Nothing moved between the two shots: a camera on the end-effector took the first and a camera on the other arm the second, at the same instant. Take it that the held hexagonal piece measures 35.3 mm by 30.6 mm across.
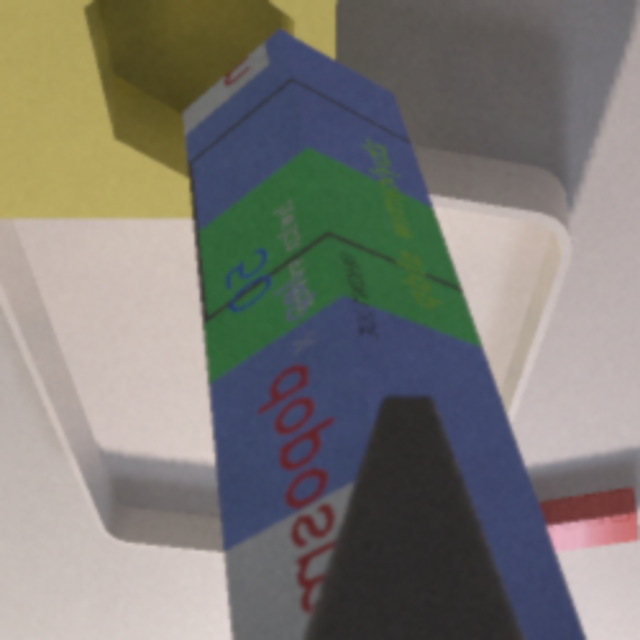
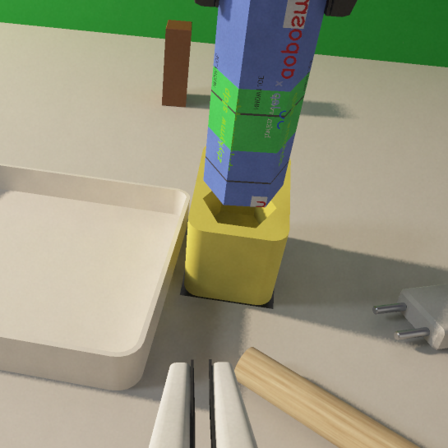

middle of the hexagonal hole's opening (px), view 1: (200, 81)
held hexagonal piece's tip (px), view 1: (297, 166)
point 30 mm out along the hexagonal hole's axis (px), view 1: (212, 186)
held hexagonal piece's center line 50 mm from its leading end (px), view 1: (348, 398)
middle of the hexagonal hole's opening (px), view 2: (239, 203)
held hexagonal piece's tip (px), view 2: (243, 182)
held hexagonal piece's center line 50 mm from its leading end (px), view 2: (260, 79)
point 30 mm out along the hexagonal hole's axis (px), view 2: (247, 154)
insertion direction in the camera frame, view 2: [-0.03, 0.69, 0.72]
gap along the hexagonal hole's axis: 24.3 mm
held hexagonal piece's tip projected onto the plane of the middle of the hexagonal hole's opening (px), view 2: (236, 221)
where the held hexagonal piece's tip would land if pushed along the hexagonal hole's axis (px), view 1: (280, 85)

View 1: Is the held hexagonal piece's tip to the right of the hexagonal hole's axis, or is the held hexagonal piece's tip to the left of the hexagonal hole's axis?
right

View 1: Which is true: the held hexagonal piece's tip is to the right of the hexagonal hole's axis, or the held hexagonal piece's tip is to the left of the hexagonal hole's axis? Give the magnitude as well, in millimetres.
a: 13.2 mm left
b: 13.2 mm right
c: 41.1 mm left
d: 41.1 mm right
b

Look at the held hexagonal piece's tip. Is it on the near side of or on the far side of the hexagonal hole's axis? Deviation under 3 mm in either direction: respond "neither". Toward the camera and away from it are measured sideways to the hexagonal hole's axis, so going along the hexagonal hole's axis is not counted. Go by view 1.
neither

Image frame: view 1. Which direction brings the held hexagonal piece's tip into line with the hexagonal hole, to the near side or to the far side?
near side

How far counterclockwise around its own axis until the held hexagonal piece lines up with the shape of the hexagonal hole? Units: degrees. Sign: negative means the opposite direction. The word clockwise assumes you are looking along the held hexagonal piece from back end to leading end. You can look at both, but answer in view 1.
-6.2

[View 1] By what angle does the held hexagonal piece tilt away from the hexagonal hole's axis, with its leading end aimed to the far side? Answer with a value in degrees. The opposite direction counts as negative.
0.0
